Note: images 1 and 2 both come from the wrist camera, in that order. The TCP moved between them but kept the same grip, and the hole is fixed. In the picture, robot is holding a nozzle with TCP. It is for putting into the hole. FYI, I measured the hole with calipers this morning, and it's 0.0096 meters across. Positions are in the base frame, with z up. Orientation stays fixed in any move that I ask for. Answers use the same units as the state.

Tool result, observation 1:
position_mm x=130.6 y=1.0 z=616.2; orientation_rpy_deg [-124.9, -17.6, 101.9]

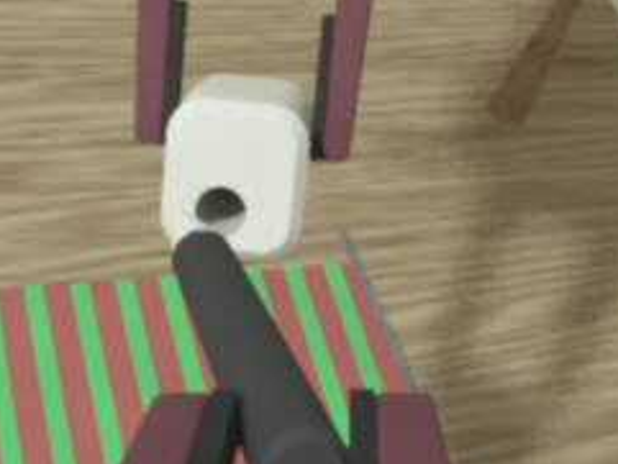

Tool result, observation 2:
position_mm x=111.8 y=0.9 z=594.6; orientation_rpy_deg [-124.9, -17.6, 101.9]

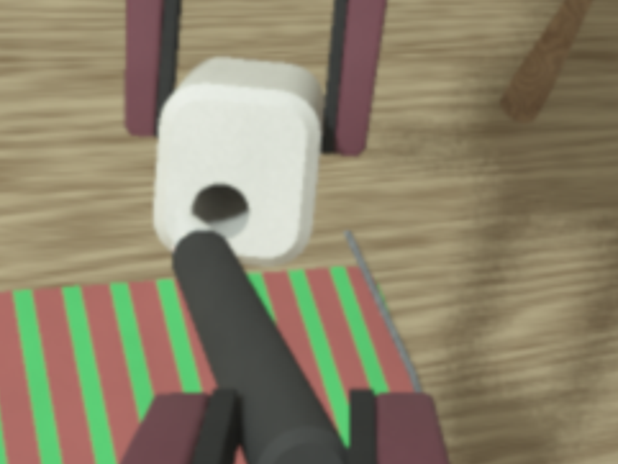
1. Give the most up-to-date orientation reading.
[-124.9, -17.6, 101.9]
